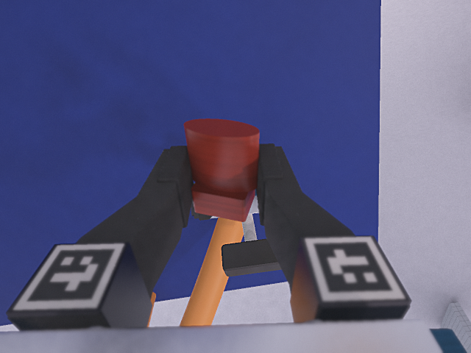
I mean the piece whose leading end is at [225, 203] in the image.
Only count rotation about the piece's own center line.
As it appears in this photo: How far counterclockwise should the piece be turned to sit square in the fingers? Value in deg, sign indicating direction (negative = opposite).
17.4

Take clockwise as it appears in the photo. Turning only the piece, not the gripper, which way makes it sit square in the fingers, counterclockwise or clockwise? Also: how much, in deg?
counterclockwise, 17.4°

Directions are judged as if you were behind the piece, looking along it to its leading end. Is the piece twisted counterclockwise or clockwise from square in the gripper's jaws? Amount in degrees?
clockwise, 17.4°
